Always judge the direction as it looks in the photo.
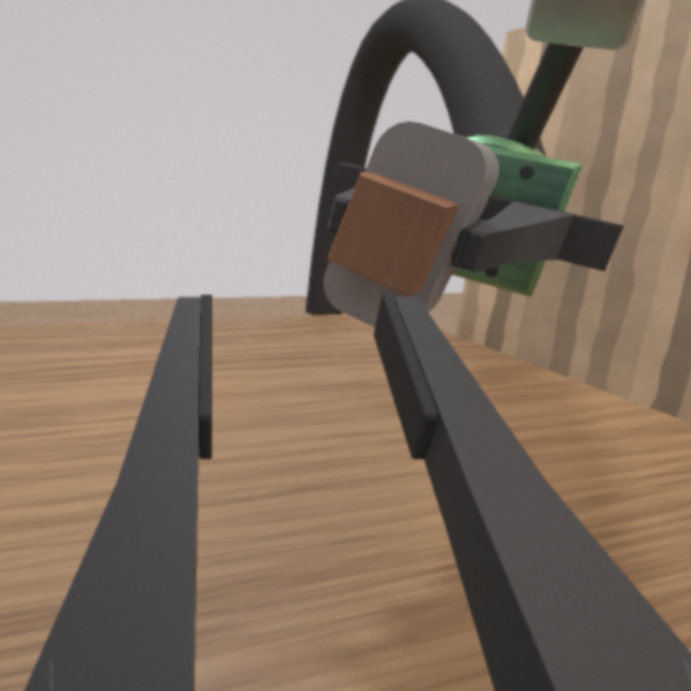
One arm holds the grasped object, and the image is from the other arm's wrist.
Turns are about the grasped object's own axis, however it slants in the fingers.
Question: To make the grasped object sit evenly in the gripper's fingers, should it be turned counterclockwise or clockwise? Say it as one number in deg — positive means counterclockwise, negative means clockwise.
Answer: 7
